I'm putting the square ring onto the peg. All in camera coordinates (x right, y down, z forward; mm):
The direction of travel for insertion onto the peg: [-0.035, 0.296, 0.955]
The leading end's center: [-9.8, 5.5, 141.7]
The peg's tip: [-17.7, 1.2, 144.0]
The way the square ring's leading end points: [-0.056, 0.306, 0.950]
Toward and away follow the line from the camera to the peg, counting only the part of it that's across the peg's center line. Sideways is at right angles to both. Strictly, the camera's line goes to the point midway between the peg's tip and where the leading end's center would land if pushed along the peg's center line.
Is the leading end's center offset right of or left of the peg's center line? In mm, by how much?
Right, 6.6 mm
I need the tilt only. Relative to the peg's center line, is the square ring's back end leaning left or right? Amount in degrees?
Right, 1.3°
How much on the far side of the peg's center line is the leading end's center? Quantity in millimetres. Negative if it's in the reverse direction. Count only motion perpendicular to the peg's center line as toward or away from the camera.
-6.5
